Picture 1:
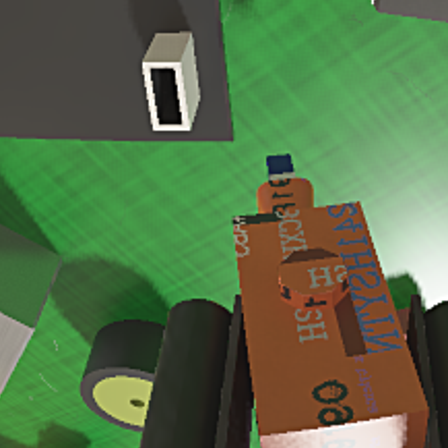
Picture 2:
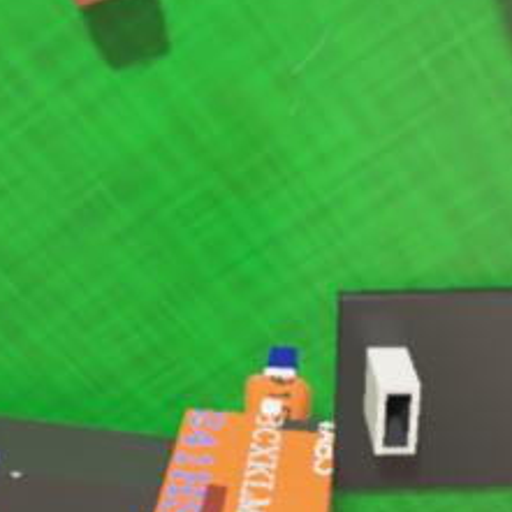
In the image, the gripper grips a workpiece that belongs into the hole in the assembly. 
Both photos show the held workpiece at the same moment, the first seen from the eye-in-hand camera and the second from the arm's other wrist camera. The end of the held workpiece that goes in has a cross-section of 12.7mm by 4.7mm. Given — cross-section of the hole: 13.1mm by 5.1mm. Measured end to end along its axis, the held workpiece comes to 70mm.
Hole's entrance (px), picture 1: [166, 97]
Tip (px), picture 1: [279, 178]
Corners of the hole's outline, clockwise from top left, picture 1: [149, 67], [174, 67], [183, 125], [158, 125]
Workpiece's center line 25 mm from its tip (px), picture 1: [296, 262]
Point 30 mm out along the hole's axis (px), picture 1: [130, 193]
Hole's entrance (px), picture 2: [397, 420]
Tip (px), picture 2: [285, 372]
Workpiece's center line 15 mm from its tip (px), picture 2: [275, 430]
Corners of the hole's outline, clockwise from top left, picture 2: [385, 392], [412, 392], [408, 447], [382, 448]
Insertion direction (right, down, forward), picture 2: [0.00, -0.39, 0.92]
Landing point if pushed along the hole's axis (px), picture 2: [283, 354]
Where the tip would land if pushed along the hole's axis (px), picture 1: [281, 161]
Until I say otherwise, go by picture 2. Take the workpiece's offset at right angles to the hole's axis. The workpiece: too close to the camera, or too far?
Too close
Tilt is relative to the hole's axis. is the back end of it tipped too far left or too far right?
left
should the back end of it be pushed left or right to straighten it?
right
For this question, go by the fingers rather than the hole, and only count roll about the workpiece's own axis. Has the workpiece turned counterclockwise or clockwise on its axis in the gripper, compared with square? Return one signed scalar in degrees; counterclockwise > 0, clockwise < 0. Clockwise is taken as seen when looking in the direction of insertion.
2
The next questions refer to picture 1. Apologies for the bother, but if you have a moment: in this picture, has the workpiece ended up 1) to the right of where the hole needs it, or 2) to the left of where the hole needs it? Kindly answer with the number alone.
1
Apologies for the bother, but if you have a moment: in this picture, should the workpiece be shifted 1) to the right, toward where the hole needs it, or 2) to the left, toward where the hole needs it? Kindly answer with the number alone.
2
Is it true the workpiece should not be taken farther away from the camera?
Yes
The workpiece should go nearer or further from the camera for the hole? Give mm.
Nearer, 9 mm.
